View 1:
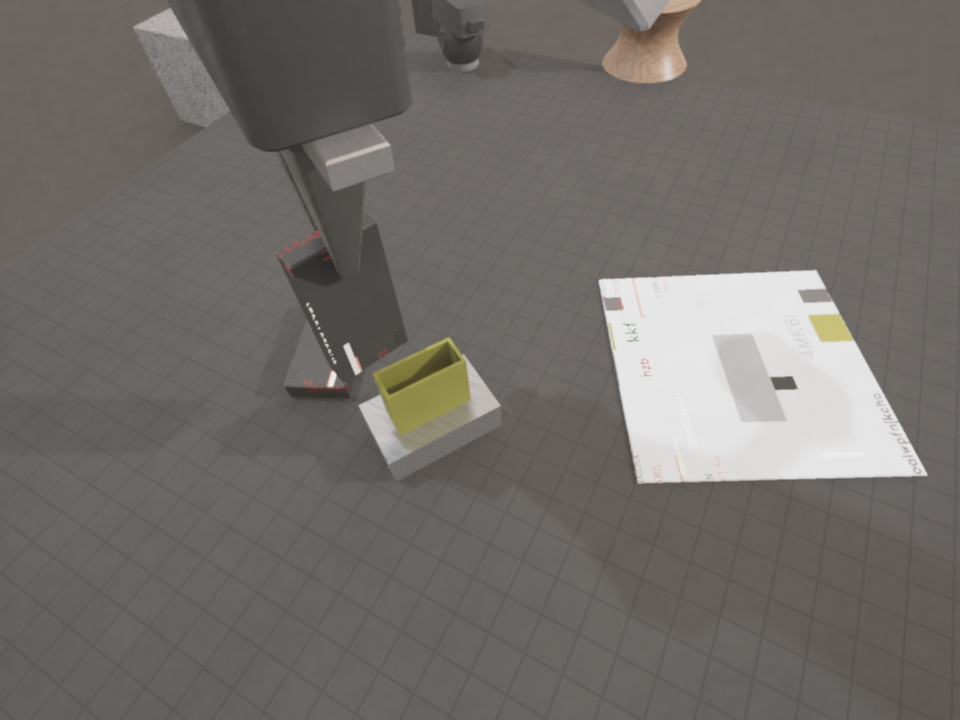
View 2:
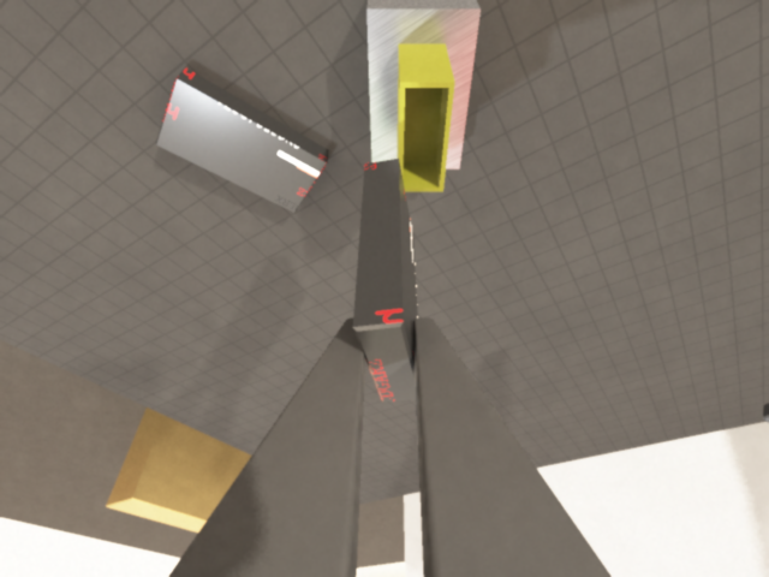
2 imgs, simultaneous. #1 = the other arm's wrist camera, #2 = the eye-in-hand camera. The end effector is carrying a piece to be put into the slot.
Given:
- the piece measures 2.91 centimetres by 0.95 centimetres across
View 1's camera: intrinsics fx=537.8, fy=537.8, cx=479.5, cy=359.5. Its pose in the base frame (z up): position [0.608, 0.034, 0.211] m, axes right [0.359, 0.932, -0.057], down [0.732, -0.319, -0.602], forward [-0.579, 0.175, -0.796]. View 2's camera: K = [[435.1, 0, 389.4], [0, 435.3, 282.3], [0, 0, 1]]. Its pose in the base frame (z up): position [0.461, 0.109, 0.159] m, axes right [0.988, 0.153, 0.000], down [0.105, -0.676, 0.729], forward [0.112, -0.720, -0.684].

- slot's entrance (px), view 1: [419, 367]
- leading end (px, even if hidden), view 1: [370, 355]
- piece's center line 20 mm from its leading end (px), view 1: [357, 320]
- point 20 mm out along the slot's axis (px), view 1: [411, 334]
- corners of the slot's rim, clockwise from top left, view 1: [377, 374], [447, 340], [461, 360], [389, 395]
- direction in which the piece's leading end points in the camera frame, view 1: [0.06, 0.60, 0.80]
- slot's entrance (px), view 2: [423, 142]
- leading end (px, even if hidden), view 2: [391, 202]
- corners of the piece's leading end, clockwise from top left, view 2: [367, 163], [397, 159], [411, 235], [385, 238]
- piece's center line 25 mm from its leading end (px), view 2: [391, 260]
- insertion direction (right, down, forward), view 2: [0.00, -0.73, 0.68]
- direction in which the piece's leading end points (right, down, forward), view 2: [0.00, -0.73, 0.68]
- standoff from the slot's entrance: 8.0 mm
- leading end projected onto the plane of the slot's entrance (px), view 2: [391, 186]
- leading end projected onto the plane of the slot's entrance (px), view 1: [374, 367]
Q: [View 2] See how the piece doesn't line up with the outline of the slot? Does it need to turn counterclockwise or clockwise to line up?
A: clockwise
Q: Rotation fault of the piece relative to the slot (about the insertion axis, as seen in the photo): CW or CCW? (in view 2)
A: CCW
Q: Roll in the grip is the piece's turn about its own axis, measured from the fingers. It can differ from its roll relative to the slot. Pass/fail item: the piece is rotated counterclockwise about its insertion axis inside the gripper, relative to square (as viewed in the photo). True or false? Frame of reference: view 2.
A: True
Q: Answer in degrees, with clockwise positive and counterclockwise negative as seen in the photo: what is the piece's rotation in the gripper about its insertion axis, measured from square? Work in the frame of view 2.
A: -10°
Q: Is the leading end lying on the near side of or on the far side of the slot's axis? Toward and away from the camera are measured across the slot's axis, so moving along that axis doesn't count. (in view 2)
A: far side
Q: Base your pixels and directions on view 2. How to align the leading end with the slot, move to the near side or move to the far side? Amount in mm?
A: 14.4 mm to the near side
